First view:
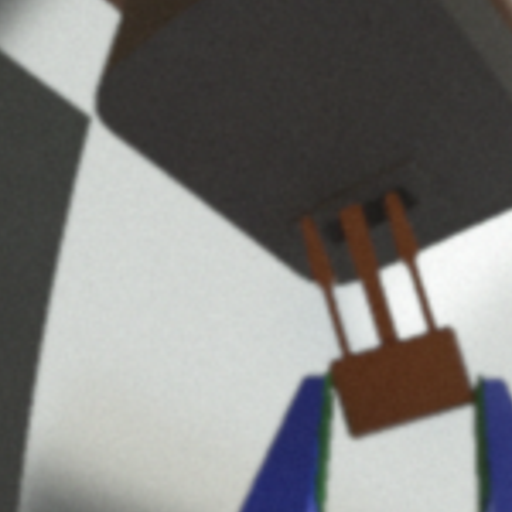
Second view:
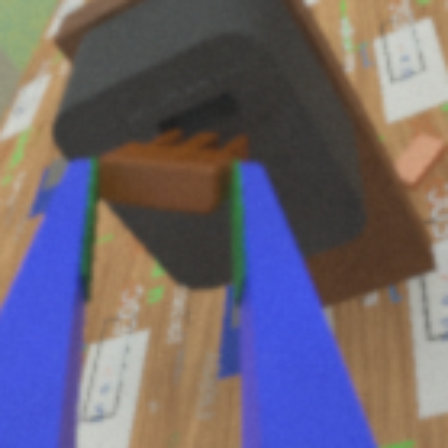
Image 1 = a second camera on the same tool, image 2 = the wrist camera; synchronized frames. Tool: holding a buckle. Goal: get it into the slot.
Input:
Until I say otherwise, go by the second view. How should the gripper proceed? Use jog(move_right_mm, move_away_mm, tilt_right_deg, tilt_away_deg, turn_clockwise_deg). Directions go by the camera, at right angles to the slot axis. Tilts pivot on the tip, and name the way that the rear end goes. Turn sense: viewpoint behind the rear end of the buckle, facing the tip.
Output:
jog(-3.6, -5.5, 14, 27, -28)
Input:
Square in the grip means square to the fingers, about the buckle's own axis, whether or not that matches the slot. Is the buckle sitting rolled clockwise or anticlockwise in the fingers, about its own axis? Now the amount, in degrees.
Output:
0.5° clockwise
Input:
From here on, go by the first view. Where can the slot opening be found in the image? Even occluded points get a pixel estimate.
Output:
(367, 216)
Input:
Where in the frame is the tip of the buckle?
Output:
(349, 210)
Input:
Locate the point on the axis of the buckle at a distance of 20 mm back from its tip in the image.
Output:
(379, 308)
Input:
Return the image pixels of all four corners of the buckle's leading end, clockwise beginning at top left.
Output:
(300, 220), (396, 192), (396, 201), (304, 228)
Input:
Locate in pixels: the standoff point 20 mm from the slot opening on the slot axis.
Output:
(372, 295)
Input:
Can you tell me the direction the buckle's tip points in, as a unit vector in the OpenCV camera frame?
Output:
[-0.29, -0.96, 0.03]
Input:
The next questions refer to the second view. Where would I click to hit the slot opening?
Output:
(198, 118)
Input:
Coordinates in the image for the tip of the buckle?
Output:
(210, 146)
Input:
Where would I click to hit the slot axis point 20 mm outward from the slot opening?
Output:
(192, 172)
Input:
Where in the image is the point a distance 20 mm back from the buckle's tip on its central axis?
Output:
(187, 162)
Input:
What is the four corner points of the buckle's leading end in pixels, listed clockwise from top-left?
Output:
(174, 129), (249, 135), (247, 163), (173, 156)
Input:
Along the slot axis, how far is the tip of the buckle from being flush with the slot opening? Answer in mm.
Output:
3.4 mm
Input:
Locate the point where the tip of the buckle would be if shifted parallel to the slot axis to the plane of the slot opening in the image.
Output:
(211, 137)
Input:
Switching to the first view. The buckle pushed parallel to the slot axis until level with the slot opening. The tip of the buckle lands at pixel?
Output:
(348, 198)
